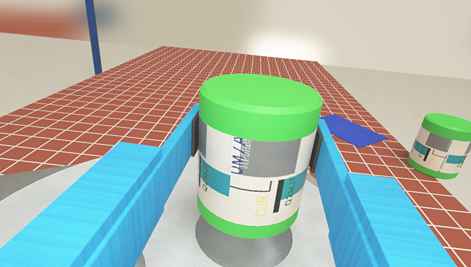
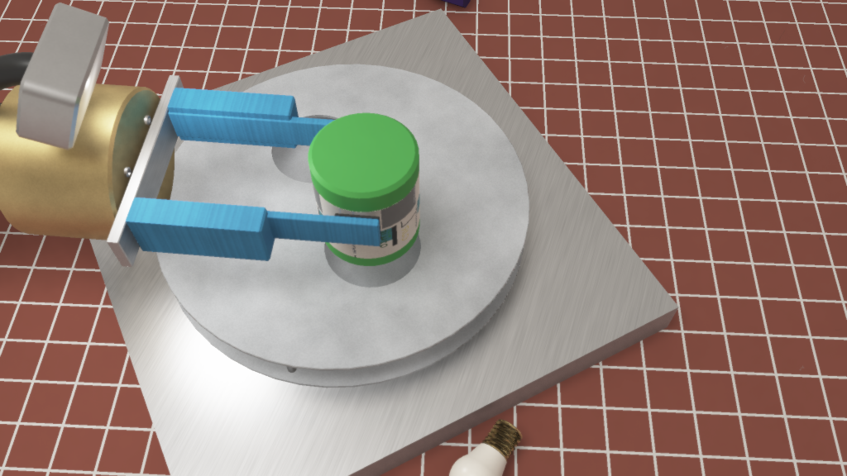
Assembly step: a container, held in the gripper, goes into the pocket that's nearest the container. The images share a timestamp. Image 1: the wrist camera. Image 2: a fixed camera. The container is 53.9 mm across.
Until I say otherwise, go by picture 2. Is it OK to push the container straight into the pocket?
Yes. It's lined up and straight, so slide it straight in.
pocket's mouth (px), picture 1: (244, 229)
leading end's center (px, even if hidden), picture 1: (247, 202)
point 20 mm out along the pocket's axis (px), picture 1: (247, 201)
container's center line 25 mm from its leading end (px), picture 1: (252, 163)
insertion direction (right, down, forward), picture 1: [-0.08, 0.90, 0.43]
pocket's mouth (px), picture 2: (372, 245)
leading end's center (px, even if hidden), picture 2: (370, 226)
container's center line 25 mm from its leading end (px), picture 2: (368, 199)
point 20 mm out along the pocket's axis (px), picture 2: (370, 225)
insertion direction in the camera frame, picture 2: [0.00, 0.54, 0.84]
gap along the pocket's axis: 19 mm
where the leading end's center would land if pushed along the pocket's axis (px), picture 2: (372, 245)
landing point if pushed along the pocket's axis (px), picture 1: (243, 229)
